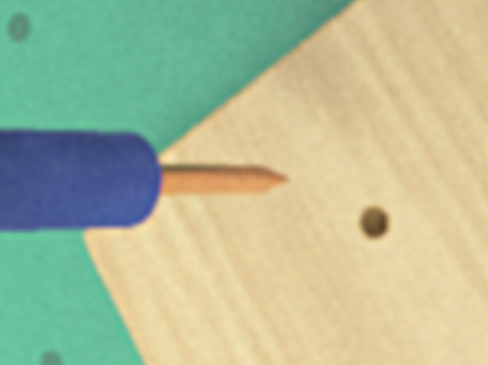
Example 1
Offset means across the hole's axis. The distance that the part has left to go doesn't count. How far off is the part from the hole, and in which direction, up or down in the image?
5.6 mm up

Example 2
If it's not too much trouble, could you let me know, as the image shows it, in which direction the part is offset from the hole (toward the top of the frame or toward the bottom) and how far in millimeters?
Toward the top of the frame, 5.6 mm

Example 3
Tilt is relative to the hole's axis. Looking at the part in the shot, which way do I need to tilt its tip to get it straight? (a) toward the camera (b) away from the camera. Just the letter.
b

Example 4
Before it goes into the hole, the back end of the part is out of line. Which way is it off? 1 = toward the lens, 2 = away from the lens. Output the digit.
2

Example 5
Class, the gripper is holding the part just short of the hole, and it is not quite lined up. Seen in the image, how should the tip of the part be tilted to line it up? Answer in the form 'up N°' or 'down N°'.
up 2°

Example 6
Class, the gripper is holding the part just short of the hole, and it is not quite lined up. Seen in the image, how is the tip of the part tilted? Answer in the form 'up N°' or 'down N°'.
down 2°

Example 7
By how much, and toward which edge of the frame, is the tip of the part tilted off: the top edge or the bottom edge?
2° toward the bottom edge
